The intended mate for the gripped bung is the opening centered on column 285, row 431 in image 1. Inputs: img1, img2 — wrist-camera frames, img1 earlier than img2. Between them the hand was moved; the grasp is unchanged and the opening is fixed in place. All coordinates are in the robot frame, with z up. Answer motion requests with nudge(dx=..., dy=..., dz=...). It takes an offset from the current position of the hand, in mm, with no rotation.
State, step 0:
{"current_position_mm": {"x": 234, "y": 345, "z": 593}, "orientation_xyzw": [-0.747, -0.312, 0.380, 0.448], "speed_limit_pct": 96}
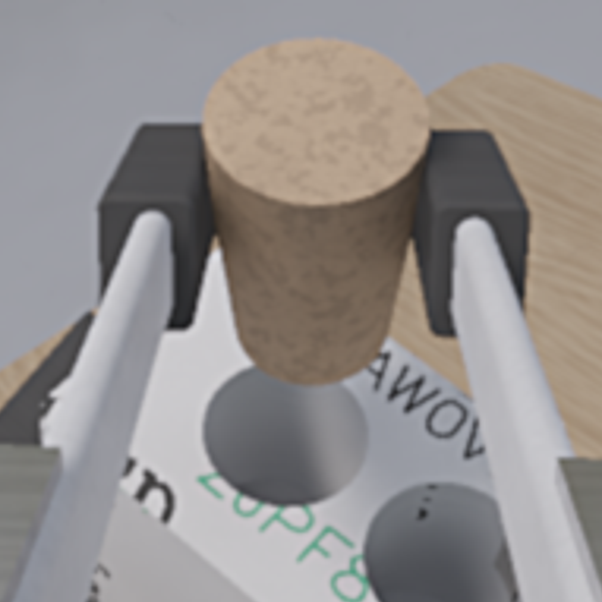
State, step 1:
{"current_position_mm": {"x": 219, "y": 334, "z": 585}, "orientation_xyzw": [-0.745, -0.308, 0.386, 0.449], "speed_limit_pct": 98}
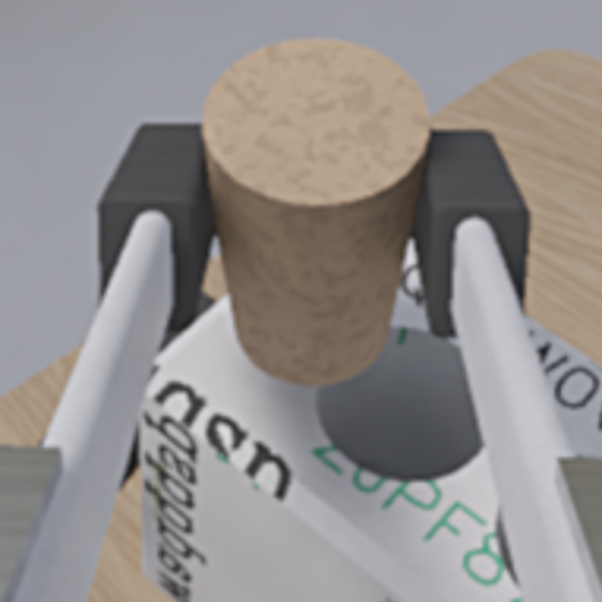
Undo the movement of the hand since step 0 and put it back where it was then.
nudge(dx=15, dy=11, dz=8)
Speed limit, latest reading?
98%
